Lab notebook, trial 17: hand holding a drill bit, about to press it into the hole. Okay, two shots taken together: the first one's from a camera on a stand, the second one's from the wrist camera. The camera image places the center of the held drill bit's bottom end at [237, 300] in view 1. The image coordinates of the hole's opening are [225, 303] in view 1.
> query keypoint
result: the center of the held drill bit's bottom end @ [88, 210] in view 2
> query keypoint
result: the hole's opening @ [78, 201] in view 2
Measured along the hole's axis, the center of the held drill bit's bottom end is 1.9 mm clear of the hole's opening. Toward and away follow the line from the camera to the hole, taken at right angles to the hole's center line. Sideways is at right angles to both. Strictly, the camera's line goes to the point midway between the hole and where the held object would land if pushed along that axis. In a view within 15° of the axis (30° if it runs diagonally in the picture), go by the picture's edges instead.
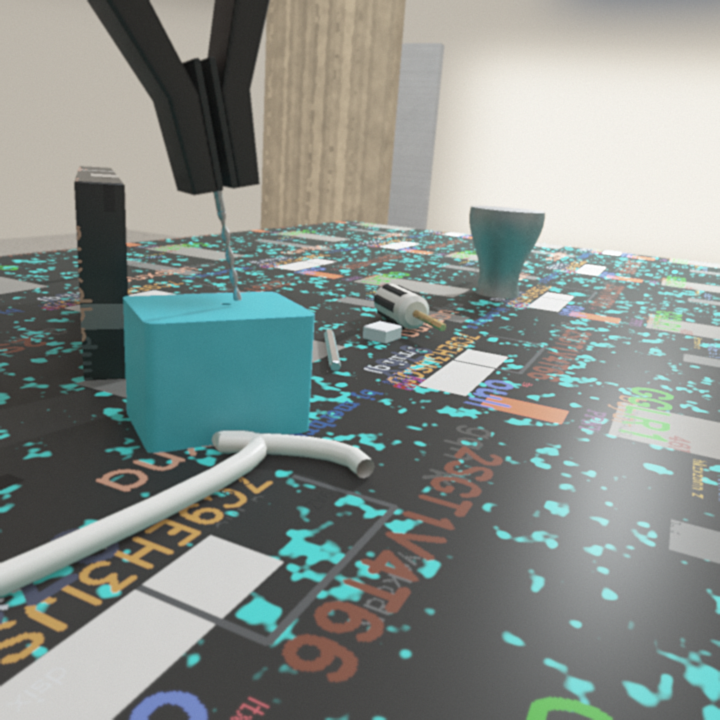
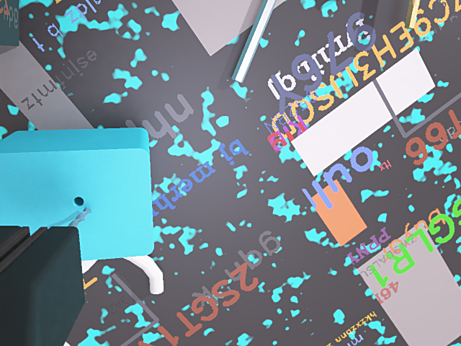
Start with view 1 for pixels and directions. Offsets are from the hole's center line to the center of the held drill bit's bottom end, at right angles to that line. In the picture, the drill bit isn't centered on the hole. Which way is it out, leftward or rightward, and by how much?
Rightward, 4 mm
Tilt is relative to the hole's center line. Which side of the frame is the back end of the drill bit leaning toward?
Left
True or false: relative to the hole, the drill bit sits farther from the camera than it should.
False
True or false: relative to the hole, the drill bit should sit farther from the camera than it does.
True
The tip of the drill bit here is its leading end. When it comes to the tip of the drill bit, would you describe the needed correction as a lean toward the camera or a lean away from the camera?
Toward
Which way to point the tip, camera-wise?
Toward the camera.
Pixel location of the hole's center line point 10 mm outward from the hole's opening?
[226, 276]
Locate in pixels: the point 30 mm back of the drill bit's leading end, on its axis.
[222, 217]
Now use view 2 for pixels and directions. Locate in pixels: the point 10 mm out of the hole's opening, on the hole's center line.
[74, 211]
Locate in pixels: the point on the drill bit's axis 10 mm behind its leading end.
[79, 220]
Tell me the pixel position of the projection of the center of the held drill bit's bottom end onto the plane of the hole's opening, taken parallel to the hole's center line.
[89, 208]
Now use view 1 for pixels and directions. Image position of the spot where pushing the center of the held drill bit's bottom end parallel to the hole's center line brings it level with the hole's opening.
[237, 305]
